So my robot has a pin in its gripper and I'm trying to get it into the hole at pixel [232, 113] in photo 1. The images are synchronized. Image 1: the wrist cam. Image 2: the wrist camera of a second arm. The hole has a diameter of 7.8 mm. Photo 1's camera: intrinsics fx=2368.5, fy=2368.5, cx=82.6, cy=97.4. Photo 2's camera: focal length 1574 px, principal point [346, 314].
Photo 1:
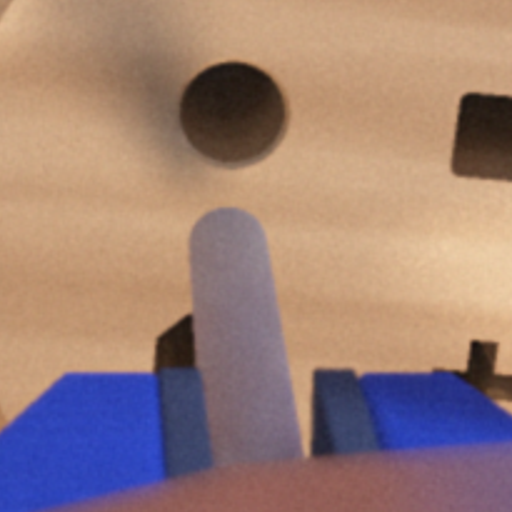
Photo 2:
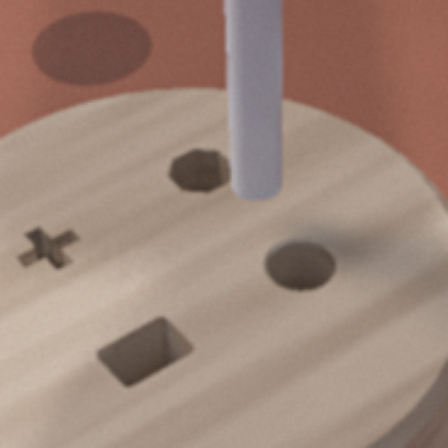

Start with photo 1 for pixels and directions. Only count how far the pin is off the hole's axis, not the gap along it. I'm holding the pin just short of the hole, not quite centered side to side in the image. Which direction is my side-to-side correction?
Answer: Rightward.
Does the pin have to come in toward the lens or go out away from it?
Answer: in
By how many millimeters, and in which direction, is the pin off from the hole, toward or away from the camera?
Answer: 7.6 mm away from the camera
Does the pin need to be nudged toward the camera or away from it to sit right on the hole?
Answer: Toward it
